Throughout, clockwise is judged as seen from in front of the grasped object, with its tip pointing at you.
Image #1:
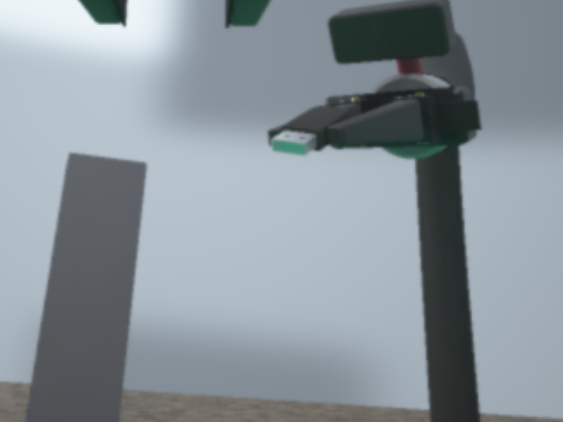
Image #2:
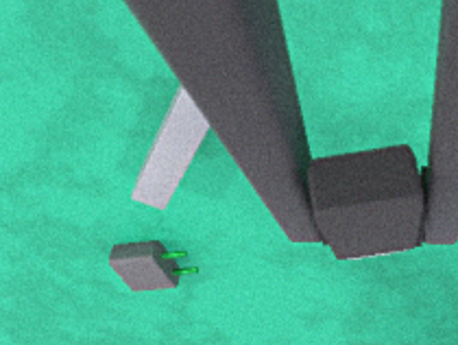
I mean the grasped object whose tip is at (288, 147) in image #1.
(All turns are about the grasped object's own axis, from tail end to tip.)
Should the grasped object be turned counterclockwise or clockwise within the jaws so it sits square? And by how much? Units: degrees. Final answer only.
counterclockwise, 9.8°

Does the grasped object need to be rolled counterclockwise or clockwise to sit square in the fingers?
counterclockwise
